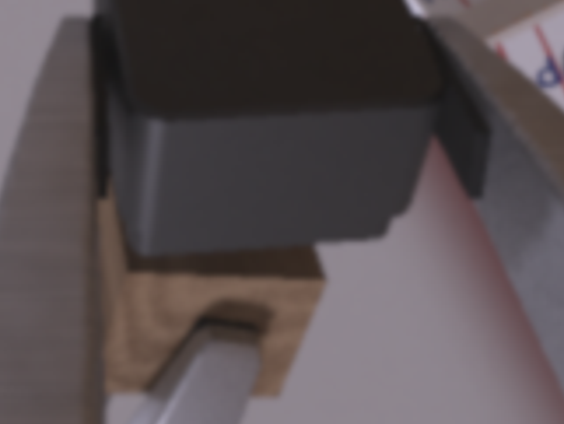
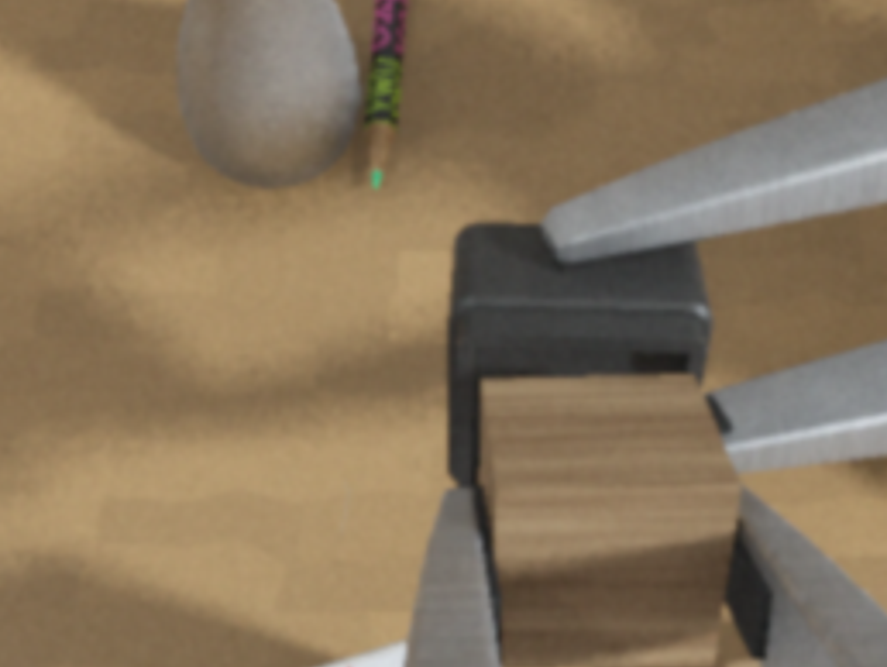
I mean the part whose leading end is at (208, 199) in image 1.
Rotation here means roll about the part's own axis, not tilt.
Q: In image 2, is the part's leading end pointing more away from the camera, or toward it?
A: away
